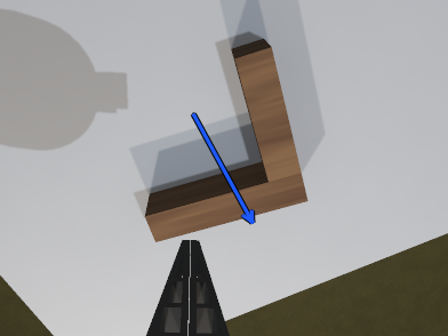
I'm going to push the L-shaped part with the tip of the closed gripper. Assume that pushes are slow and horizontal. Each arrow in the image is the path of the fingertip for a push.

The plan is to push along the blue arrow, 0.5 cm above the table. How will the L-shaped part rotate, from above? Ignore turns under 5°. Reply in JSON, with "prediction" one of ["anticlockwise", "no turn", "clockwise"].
{"prediction": "anticlockwise"}
